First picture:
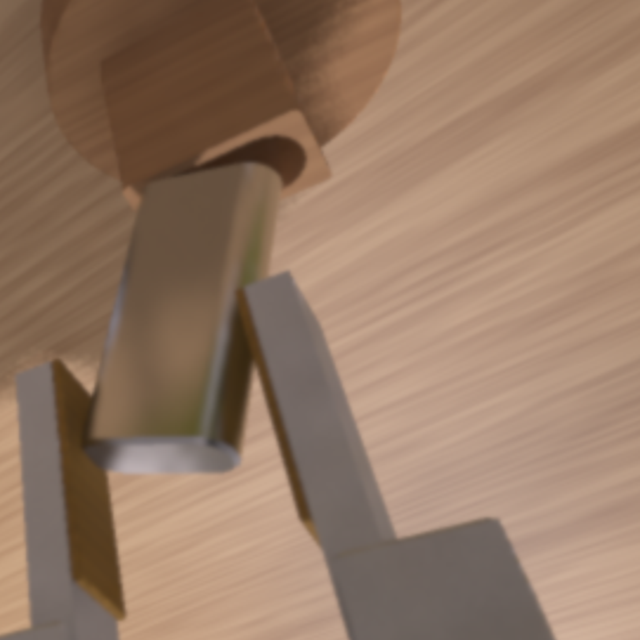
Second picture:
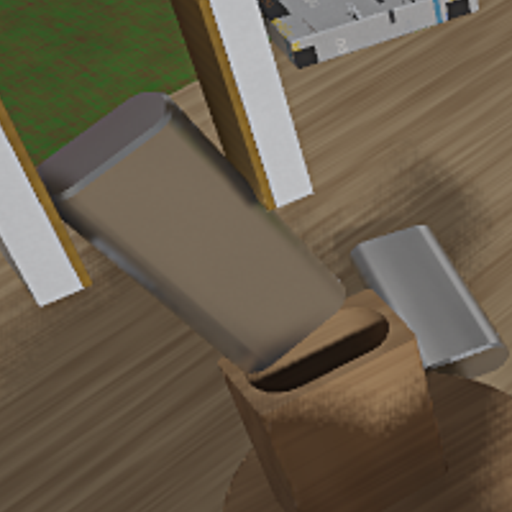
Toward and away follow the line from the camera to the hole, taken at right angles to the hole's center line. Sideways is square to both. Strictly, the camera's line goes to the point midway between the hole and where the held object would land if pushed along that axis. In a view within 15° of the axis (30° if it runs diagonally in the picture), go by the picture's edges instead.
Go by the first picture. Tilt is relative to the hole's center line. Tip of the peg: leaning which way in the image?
Right

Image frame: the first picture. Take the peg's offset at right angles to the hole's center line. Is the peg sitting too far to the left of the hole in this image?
Yes

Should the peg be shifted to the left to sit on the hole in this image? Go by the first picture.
No

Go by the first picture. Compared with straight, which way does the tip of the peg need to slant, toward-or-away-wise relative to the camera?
Away from the camera

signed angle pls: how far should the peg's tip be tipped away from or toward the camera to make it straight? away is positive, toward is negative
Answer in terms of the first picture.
+4°

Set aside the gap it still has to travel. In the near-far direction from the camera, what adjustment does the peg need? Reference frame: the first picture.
Move it farther from the camera.

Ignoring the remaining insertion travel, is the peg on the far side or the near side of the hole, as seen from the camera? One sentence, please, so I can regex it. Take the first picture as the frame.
It is on the near side.

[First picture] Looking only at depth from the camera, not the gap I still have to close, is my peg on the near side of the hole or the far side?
It's on the near side.
